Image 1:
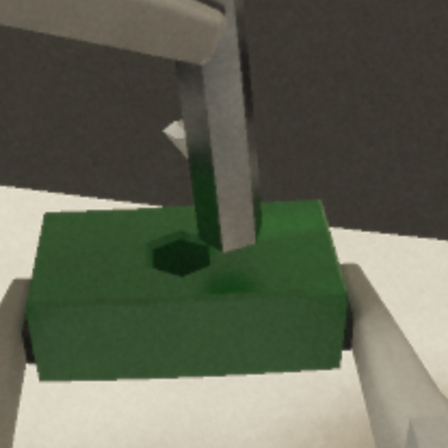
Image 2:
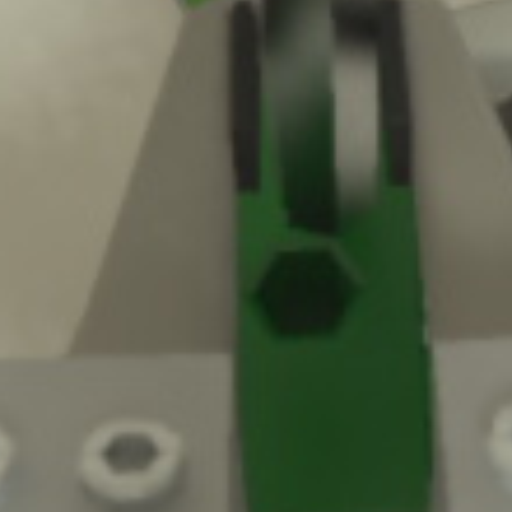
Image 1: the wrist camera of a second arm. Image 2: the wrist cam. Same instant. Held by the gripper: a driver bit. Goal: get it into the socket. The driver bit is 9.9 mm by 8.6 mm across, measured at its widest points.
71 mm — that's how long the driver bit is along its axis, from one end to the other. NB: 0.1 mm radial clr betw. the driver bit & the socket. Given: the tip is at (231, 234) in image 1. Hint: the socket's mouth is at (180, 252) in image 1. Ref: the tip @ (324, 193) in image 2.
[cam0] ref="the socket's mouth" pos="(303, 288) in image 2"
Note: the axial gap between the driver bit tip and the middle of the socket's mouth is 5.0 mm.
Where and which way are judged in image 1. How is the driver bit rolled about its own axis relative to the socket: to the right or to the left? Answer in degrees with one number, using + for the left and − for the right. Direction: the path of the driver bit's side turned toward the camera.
17
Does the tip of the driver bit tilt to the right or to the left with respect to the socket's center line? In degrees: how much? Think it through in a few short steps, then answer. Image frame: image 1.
Tip at (231, 234)
20 mm back along its center line: (219, 120)
If it were straight, that would be at (229, 114)
The difference has a component of 10.9 px to the left
At about 7.29 px/mm, that's 10.9 / 7.29 = 1.5 mm
Its back end leans asin(1.5 / 20) = 4° that way, so its tip points to the right
Final answer: right, 4°
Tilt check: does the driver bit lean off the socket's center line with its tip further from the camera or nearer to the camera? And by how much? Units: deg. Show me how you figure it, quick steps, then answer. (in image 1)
If it were straight, the driver bit would be seen about 55° from end-on
It's seen about 51° from end-on
Its back end leans 55 - 51 = 4° nearer to the camera, so its tip points further from the camera
Final answer: further, 4°
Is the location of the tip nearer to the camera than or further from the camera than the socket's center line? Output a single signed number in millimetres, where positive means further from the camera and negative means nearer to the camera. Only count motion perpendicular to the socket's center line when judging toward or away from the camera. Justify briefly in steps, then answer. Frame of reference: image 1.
Image 1: tip at (231, 234), socket at (180, 252)
Image 2: tip at (324, 193), socket at (303, 288)
Let g be the gap along the axis, d the offset away from image 1's camera, and s the offset to the right in image 1
s ≈ 7.7 mm
In image 1 it looks 2.4 mm out along the axis: 0.81 g + 0.59 d - 0.02 s = 2.4
In image 2 it looks 4.4 mm across the axis (right is positive): -0.97 d + 0.25 s = 4.4
Solving: g = 5.0 mm, d = -2.6 mm
Final answer: -2.6
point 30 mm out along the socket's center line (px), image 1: (172, 75)
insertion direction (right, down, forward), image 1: [0.06, 0.87, 0.49]
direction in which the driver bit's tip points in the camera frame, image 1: [0.14, 0.83, 0.54]
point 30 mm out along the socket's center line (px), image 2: (266, 158)
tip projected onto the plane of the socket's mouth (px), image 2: (328, 213)
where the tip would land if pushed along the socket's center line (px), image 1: (231, 260)
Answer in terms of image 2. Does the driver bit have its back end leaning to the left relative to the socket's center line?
no
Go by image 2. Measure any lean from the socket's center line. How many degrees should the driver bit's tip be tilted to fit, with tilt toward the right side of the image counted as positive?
3°
